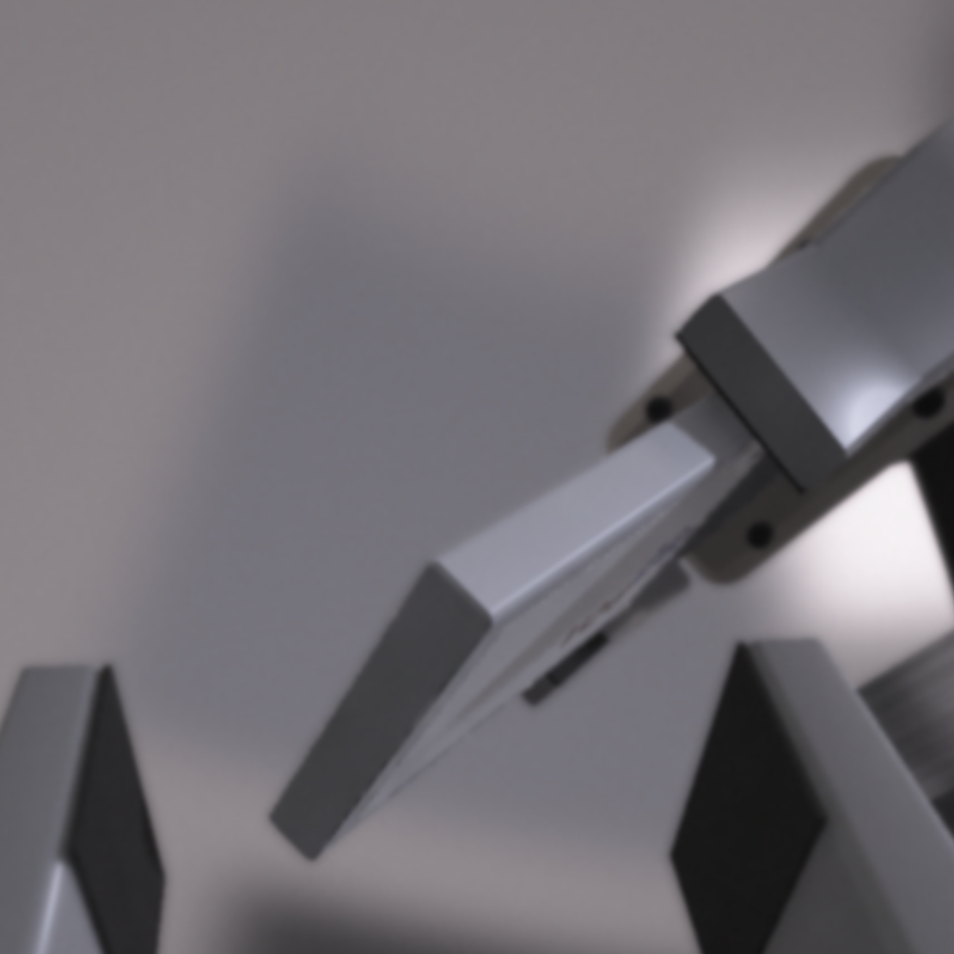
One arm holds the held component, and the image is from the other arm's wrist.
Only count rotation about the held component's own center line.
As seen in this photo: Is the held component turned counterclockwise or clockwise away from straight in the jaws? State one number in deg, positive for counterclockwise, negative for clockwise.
7.6

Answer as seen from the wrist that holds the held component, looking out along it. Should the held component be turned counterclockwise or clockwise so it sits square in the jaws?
Counterclockwise

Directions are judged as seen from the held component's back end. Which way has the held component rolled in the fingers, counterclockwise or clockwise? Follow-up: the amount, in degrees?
Clockwise, 7.6°
